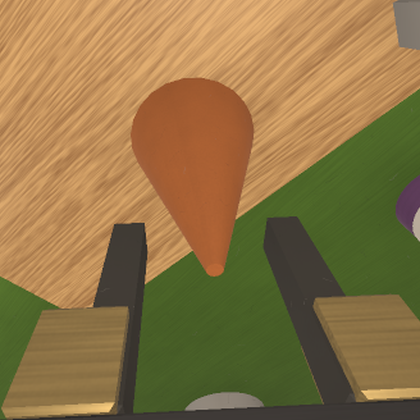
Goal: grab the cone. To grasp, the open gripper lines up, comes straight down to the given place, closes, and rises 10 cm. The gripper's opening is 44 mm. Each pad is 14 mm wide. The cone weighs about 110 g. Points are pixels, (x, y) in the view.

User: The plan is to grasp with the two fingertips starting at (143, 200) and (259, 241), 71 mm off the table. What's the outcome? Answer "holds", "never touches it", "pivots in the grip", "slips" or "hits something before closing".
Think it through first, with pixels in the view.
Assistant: Way in: clear.
The fingers overlap it by 18 mm from their tips.
Width at the pads: 16 mm
Once gripped, the pads press on it about 20° from head-on.
Weight: about 110 g
Center of mass: (196, 160), 1 mm horizontally from the middle of where it's gripped
The pads can hold that.
Answer: holds
